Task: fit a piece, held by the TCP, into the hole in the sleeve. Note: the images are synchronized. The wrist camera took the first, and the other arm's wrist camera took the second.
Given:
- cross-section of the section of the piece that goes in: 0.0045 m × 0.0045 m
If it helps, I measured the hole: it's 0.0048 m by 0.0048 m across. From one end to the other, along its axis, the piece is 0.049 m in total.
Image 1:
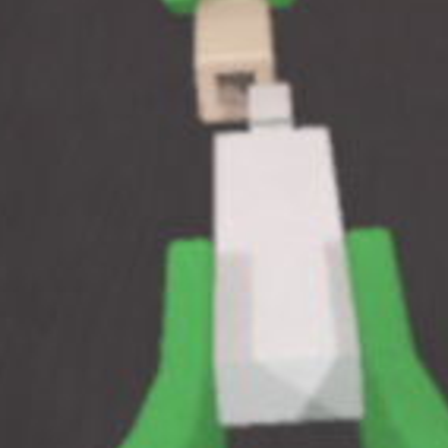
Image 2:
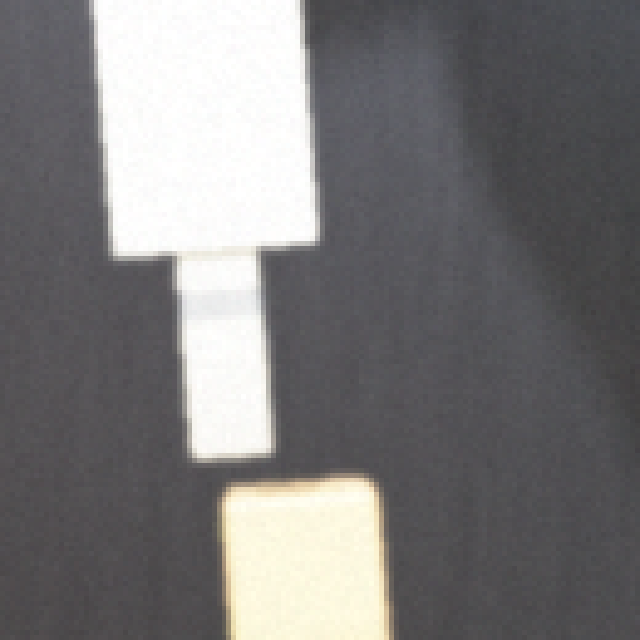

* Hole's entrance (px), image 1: [236, 89]
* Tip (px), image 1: [269, 102]
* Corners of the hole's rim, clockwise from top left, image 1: [214, 73], [255, 70], [258, 105], [217, 108]
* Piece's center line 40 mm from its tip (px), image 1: [284, 319]
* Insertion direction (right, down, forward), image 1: [0.00, -0.42, 0.91]
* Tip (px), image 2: [232, 449]
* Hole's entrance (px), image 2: [298, 489]
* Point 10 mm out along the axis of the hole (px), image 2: [285, 322]
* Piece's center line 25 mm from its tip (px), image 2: [200, 31]
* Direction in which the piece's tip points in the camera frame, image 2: [0.08, 1.00, 0.05]
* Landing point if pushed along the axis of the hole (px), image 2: [236, 493]
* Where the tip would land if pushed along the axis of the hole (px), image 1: [268, 89]

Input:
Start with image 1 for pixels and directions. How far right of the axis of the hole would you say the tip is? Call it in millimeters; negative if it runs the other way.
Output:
4

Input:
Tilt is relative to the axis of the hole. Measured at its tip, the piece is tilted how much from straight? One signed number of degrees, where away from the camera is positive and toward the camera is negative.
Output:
+5°

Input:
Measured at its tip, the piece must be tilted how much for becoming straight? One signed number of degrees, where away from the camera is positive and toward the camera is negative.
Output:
-5°

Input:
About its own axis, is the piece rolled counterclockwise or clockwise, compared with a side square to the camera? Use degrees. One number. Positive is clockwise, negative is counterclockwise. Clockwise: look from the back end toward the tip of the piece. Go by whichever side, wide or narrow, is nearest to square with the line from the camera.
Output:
0
